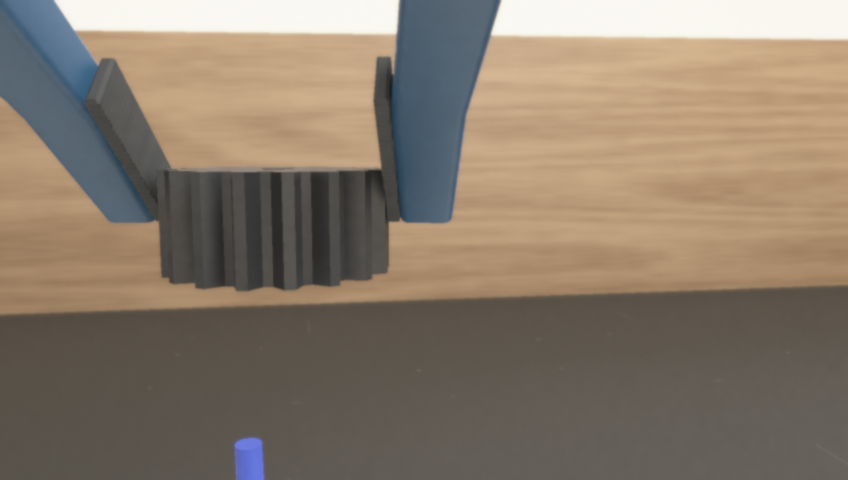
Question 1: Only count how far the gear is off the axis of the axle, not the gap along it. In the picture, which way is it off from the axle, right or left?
right
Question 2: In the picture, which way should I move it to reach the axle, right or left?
left
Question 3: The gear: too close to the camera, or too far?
Too close
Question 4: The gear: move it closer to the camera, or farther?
Farther
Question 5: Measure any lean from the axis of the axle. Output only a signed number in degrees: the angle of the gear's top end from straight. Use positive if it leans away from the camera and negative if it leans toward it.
2
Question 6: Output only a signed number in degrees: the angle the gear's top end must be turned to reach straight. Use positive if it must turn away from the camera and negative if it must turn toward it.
-2
